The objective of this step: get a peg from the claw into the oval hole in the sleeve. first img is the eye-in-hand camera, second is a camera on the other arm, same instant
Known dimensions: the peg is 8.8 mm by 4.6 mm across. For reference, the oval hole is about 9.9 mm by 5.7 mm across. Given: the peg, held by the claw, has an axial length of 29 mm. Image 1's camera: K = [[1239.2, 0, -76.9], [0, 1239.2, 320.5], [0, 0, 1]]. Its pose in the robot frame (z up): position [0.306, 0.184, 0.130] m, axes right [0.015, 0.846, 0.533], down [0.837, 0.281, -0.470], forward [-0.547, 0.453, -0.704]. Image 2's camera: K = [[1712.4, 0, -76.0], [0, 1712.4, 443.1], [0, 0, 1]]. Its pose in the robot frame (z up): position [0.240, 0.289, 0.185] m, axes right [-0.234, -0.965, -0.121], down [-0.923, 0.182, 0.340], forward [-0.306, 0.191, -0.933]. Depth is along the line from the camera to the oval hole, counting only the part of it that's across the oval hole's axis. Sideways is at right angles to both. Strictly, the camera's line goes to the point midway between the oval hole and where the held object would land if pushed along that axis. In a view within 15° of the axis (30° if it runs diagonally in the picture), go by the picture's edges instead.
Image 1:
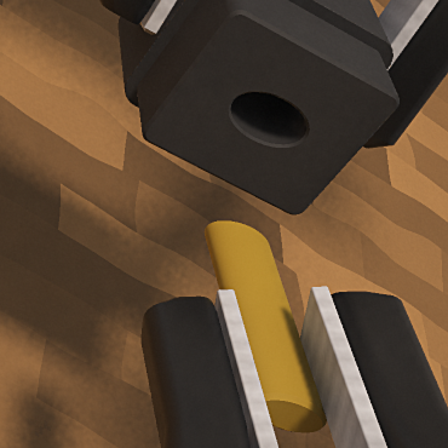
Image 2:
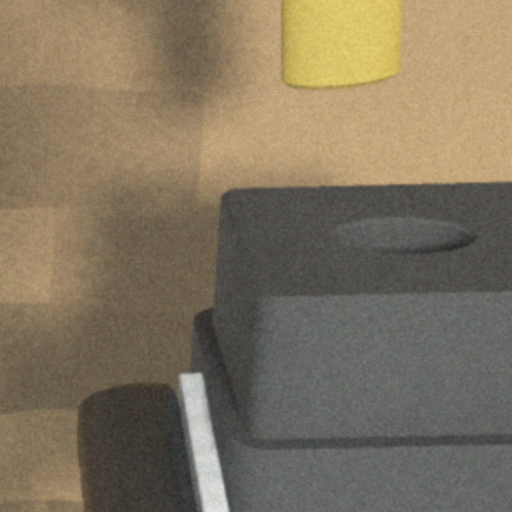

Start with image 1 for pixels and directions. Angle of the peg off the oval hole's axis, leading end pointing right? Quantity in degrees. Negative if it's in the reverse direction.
-3
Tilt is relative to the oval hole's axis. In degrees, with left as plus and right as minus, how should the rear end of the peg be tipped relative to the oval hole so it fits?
+3°
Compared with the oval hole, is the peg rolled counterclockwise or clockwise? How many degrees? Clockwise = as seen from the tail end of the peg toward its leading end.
0°
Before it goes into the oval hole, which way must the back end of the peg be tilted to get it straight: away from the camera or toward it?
The back end must be tilted 3° toward the camera.
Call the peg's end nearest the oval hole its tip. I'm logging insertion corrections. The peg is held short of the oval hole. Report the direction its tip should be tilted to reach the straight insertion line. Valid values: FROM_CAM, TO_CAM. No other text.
FROM_CAM
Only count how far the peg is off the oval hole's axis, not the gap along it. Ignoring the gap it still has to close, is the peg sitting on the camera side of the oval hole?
No
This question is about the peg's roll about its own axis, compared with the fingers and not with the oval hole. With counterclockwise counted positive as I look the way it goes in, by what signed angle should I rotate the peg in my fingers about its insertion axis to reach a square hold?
30°
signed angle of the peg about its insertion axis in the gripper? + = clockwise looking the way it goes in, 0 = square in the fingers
+30°
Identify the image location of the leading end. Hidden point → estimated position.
(236, 237)
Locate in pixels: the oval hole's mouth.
(269, 119)
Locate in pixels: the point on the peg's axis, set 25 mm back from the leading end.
(281, 388)
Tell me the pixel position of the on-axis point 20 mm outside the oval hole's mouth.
(296, 219)
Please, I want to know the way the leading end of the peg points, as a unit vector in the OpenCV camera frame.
[0.00, -0.67, 0.74]
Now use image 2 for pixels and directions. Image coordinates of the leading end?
(340, 80)
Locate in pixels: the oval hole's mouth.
(402, 235)
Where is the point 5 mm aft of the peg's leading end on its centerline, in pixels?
(341, 14)
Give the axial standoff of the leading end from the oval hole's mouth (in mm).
7.5 mm
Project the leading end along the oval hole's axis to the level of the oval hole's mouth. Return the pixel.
(330, 173)
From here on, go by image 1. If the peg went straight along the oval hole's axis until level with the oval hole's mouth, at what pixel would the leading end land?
(228, 201)
